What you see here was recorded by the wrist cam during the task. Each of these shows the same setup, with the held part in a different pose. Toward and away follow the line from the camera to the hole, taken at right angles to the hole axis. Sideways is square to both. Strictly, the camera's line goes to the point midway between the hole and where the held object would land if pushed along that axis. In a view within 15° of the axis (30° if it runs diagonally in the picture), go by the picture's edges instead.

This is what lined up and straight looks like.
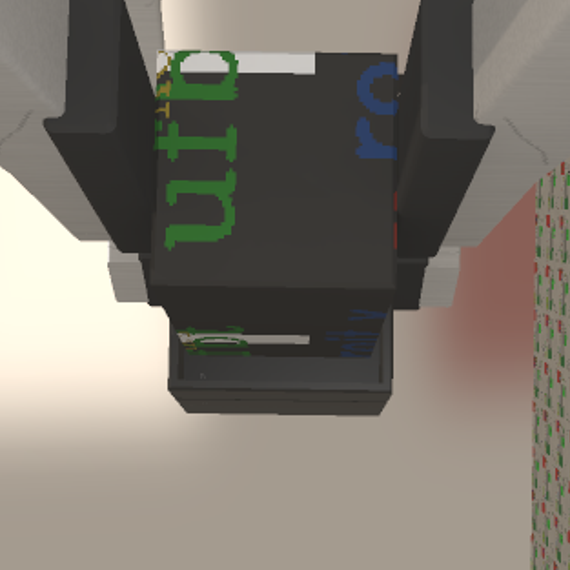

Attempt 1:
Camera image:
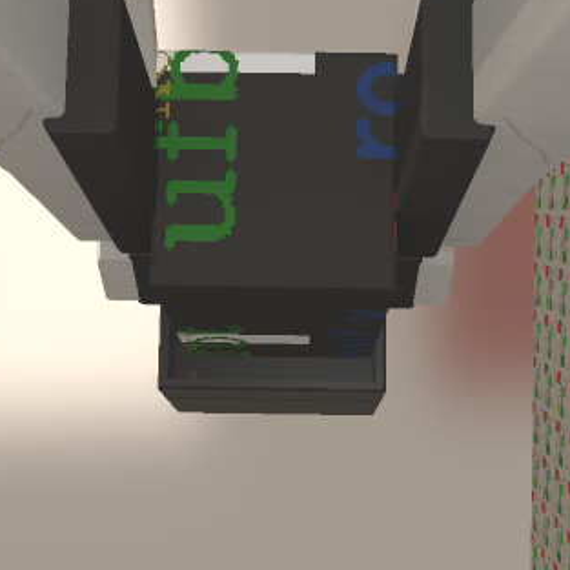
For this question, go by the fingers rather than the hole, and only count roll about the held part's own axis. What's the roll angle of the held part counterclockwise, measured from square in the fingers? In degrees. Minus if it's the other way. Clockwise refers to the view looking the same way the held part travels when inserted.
0.0
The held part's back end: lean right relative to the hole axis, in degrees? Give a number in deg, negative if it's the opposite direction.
0.0
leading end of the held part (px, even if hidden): x=281, y=269
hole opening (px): x=273, y=278

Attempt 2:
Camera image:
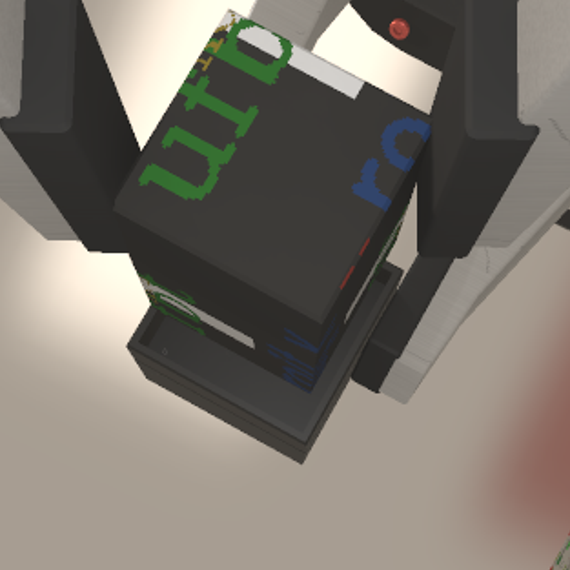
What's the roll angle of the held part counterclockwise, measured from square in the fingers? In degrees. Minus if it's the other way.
-28.2
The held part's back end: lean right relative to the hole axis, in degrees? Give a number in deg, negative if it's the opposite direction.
0.0
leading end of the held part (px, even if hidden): x=275, y=275
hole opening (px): x=266, y=307

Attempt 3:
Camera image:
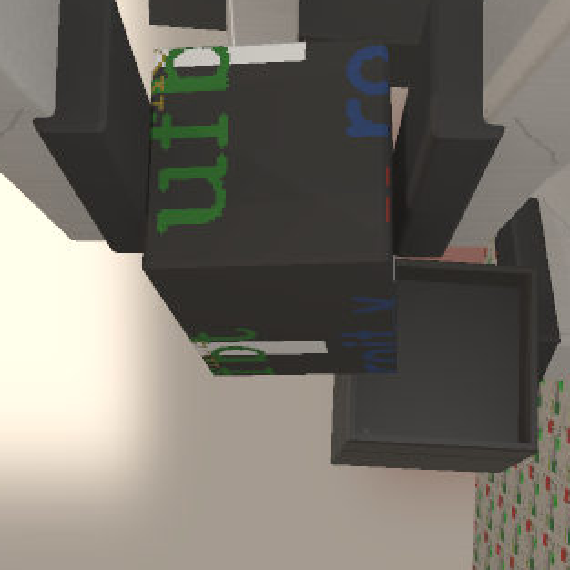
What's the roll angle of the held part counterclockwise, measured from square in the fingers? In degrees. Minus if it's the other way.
0.0
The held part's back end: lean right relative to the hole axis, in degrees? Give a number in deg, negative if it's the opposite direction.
-10.5
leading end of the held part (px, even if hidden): x=306, y=289
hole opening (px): x=444, y=352

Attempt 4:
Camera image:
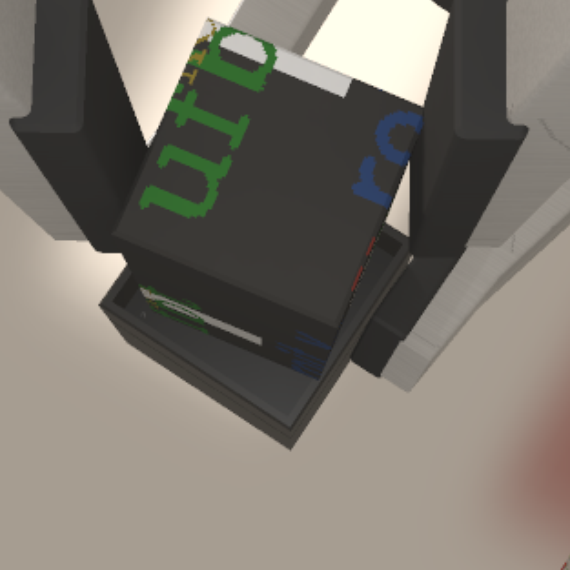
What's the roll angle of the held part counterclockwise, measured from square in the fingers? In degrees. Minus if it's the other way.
-21.7
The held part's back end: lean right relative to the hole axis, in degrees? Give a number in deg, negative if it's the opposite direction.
+1.1
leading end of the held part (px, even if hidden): x=270, y=265
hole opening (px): x=258, y=272

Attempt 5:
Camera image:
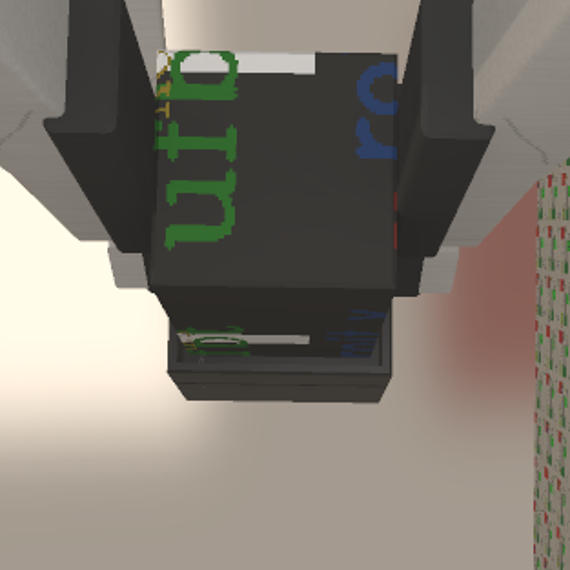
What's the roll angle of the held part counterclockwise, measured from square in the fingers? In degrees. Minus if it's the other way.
0.0
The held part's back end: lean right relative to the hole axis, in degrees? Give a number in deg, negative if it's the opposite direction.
+0.1
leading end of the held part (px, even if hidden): x=281, y=269
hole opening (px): x=281, y=264

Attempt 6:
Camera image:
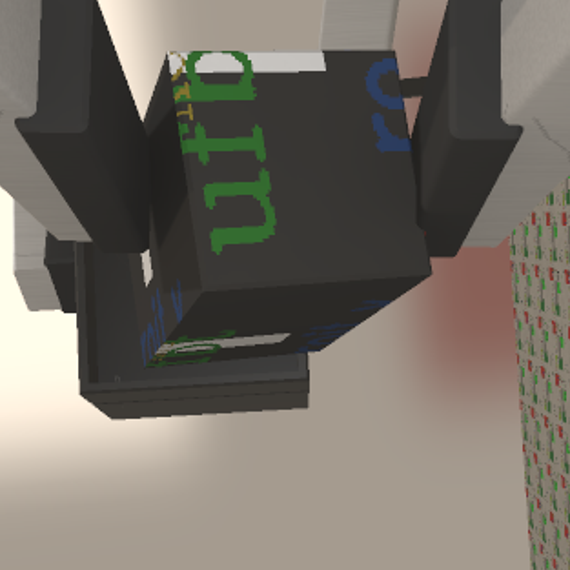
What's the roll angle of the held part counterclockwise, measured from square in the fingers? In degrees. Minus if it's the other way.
+9.9
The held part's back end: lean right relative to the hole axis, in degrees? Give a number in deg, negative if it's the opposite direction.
+16.2
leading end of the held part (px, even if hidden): x=220, y=272
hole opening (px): x=188, y=274

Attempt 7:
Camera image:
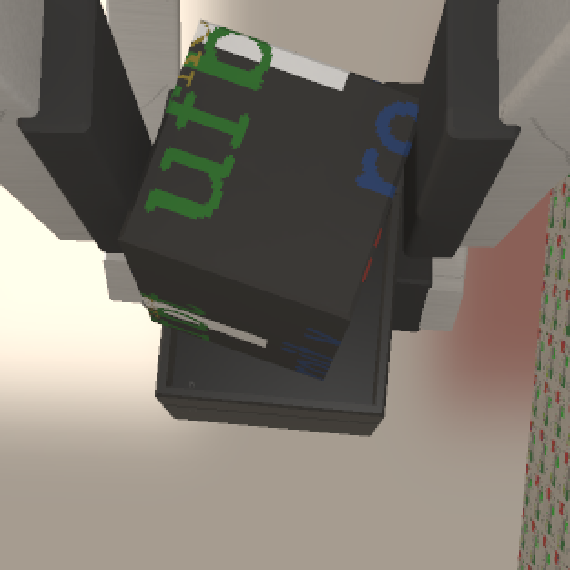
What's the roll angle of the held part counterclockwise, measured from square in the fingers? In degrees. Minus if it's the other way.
-18.0
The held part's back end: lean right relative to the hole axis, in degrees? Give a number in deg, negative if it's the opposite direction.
+2.1
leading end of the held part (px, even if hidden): x=267, y=269
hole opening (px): x=280, y=293
